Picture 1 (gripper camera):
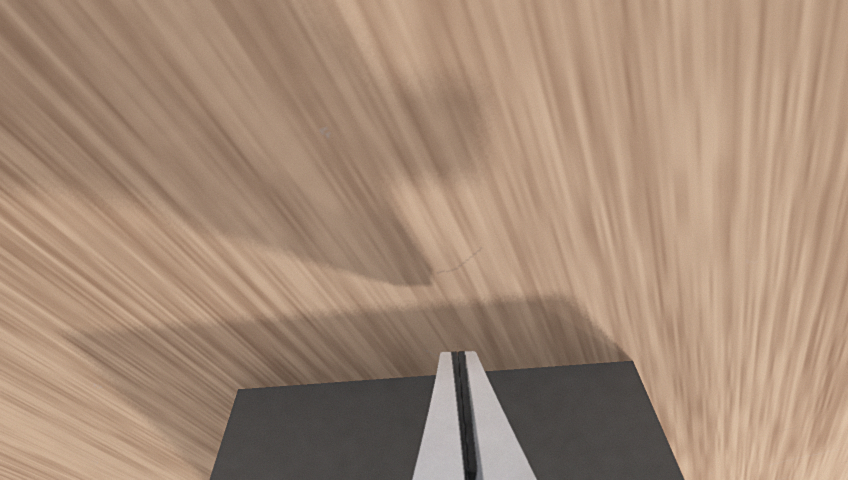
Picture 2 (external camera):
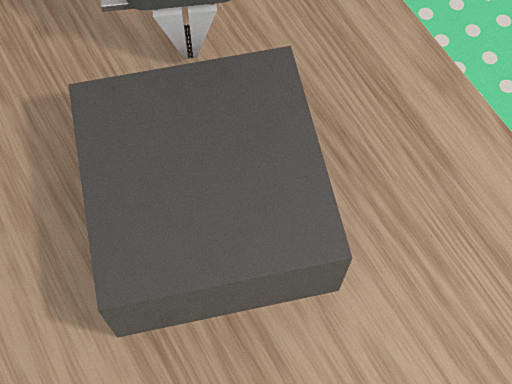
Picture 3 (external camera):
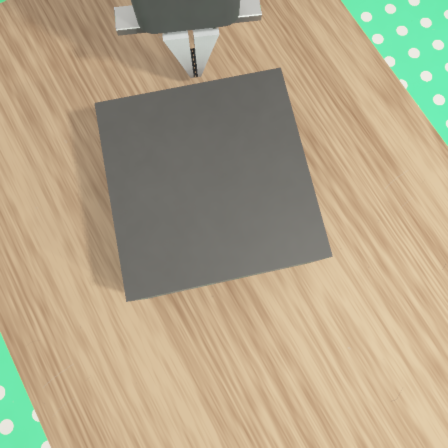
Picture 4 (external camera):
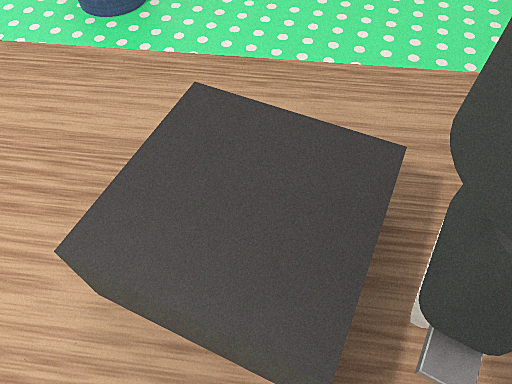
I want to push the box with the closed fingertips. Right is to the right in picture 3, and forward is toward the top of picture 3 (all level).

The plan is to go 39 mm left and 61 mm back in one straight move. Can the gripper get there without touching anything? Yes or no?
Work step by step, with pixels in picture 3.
Path of the gripper's tip: (195, 74) to (149, 137)
Height above the table: 19 mm to 19 mm
After 34 mm, a finger hits the box at (186, 85).
Answer: No
